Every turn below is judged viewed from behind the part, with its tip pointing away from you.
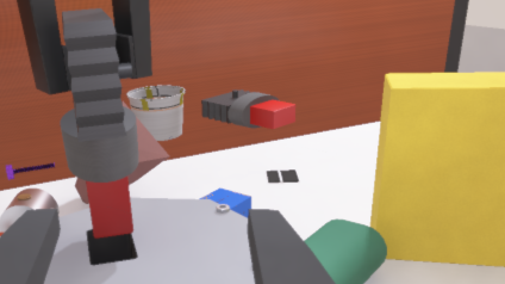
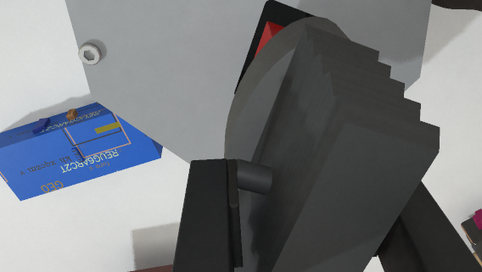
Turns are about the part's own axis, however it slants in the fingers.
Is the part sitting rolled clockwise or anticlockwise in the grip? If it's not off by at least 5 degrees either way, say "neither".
clockwise
